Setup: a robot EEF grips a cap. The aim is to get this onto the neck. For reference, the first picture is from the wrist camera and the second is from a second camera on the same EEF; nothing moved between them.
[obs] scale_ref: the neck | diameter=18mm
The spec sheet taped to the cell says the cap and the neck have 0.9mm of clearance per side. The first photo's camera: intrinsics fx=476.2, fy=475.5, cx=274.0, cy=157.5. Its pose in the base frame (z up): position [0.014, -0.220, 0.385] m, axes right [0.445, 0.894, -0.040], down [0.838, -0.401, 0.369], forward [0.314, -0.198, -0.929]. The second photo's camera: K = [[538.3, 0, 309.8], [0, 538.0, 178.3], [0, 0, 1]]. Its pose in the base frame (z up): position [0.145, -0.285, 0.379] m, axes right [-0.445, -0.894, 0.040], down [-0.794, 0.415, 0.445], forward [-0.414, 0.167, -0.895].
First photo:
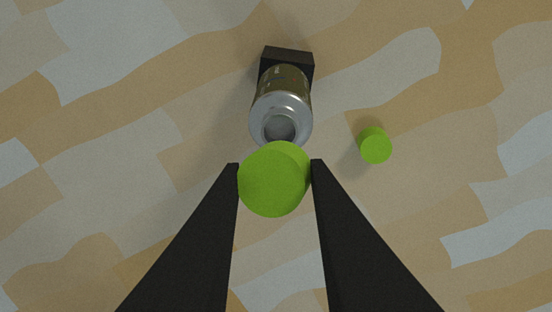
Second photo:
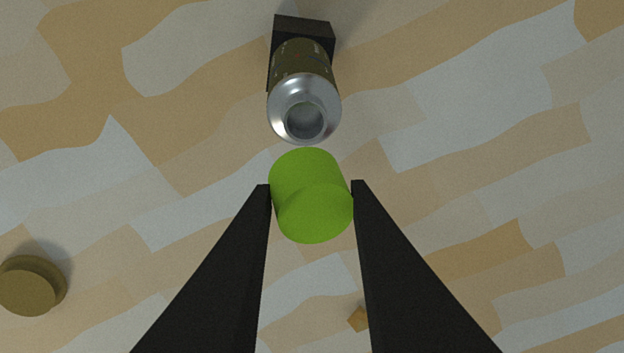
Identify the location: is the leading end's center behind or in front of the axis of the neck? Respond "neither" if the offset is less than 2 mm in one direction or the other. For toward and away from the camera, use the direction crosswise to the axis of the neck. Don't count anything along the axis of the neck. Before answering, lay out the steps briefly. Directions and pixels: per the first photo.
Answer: The first photo: leading end at (281, 171), neck at (279, 132)
The second photo: leading end at (303, 176), neck at (305, 122)
Let g be the gap along the axis, d the offset away from the first photo's camera, and s the offset to the right in the first photo
s ≈ 2.0 mm
In the first photo it looks 14.3 mm out along the axis: 0.32 g + 0.95 d - 0.01 s = 14.3
In the second photo it looks 17.2 mm out along the axis: 0.35 g - 0.93 d - 0.14 s = 17.2
Solving: g = 47.5 mm, d = -0.9 mm
Answer: neither

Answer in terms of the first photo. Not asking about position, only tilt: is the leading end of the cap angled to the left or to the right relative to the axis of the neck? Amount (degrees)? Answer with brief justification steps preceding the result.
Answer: Leading end at (281, 171)
10 mm back along its center line: (275, 177)
If it were straight, that would be at (280, 182)
The difference has a component of 5.3 px to the left
At about 2.87 px/mm, that's 5.3 / 2.87 = 1.8 mm
Its rear end leans asin(1.8 / 10) = 10° that way, so its leading end points to the right
Answer: Right, 10°

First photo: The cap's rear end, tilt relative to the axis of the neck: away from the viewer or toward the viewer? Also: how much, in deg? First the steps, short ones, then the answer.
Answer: Leading end at (281, 171)
10 mm back along its center line: (275, 177)
If it were straight, that would be at (280, 182)
The difference has a component of 4.4 px toward the viewer
At about 2.61 px/mm, that's 4.4 / 2.61 = 1.7 mm
Its rear end leans asin(1.7 / 10) = 10° that way, so its leading end points away from the viewer
Answer: Toward, 10°

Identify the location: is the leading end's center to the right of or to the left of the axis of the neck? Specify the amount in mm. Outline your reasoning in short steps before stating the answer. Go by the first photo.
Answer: Leading end at (281, 171), neck at (279, 132)
Gap along the axis ≈ 47.5 mm
Pushed straight on, it lands at (284, 130)
Its miss has a component of 4.3 px to the right
Scale that way ≈ 2.17 px/mm
Offset = 4.3 / 2.17 = 2.0 mm
Answer: Right, 2.0 mm

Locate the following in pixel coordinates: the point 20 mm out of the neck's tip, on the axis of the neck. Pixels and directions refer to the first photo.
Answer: (278, 147)

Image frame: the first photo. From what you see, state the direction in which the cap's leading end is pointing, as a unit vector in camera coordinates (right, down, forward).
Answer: [0.21, -0.19, 0.96]

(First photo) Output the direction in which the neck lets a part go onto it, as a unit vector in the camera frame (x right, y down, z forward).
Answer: [0.04, -0.37, 0.93]

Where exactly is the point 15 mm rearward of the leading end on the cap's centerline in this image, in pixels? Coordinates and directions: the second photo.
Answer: (313, 206)

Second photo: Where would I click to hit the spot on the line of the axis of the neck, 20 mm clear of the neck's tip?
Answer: (307, 141)

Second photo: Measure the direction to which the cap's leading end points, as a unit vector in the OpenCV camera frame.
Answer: [-0.21, -0.59, 0.78]

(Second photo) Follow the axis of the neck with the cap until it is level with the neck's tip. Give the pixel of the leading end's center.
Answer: (300, 124)

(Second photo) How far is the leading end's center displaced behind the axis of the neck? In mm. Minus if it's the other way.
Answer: 0.6

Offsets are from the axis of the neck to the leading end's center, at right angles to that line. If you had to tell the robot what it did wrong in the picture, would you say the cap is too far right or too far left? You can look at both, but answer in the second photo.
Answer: I'd say it's too far left.
